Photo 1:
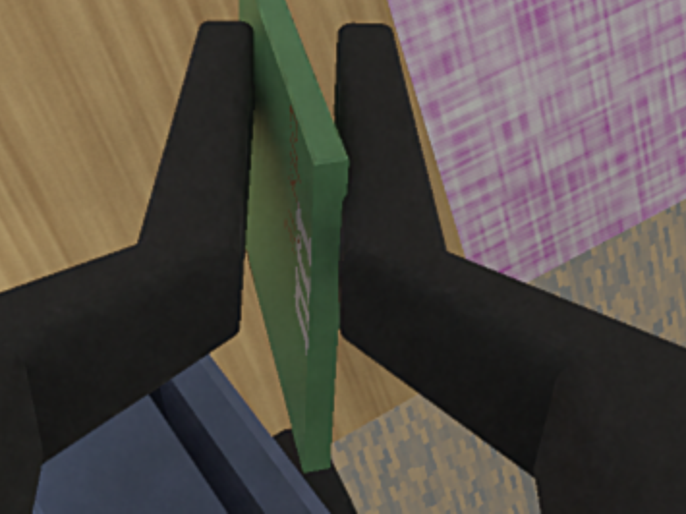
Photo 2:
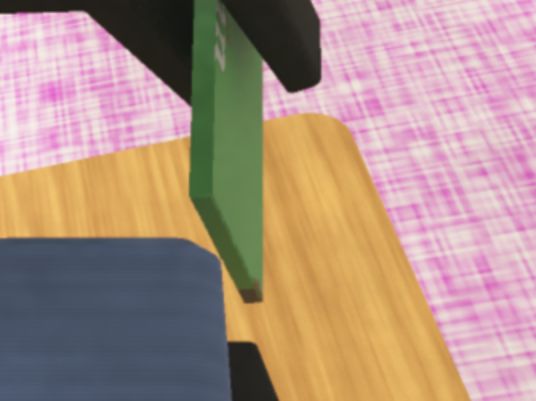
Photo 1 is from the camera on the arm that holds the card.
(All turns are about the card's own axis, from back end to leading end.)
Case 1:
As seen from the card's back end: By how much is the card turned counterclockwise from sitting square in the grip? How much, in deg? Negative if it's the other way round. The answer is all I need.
14

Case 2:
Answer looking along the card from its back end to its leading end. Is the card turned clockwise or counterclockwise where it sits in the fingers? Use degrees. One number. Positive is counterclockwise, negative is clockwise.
14

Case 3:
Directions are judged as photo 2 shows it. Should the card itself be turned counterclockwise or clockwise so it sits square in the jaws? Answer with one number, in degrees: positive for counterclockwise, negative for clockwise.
14
